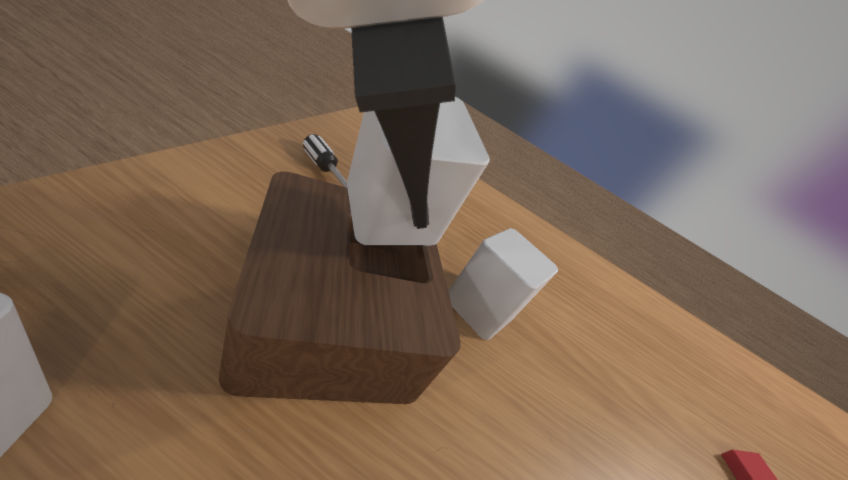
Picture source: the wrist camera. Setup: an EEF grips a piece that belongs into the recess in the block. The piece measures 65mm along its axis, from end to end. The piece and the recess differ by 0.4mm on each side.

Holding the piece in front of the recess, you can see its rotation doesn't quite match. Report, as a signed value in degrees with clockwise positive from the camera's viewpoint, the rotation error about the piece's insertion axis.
-10 degrees
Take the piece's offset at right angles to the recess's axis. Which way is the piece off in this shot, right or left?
It's off to the left.
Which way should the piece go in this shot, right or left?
It should go right.
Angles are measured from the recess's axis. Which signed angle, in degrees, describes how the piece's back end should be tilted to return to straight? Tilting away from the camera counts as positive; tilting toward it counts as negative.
+13°
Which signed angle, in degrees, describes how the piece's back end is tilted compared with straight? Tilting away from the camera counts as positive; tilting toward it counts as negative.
-13°
